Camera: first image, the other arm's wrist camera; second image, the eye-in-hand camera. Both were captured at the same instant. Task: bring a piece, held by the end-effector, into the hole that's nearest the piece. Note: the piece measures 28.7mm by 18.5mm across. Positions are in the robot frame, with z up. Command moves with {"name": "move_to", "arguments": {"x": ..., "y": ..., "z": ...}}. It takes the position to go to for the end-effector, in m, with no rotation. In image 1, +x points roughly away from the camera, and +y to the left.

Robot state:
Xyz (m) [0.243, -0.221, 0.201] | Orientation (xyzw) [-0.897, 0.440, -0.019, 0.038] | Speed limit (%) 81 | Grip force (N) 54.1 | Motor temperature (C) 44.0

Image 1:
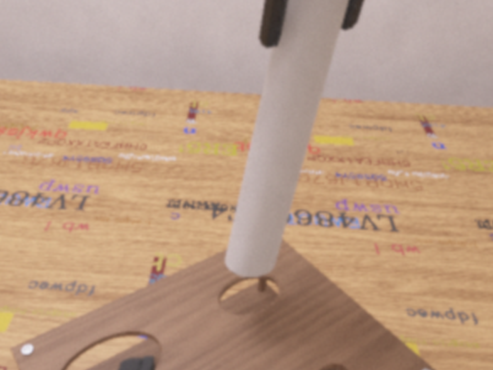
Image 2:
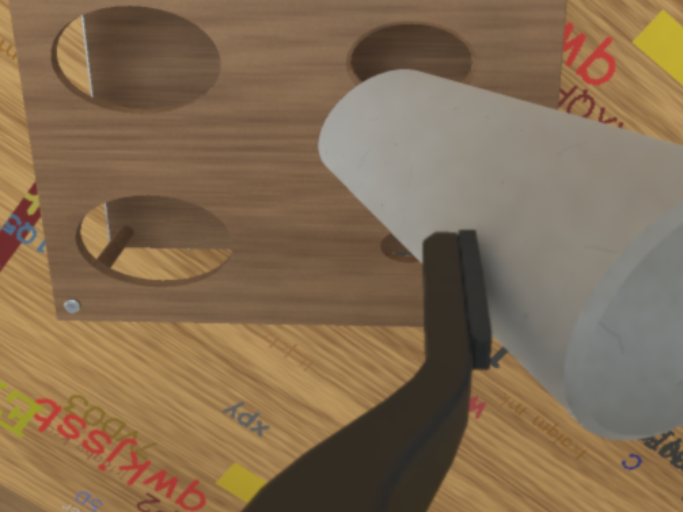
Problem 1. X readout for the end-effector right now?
0.243
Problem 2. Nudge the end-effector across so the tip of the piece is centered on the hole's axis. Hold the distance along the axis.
{"name": "move_to", "arguments": {"x": 0.251, "y": -0.224, "z": 0.201}}
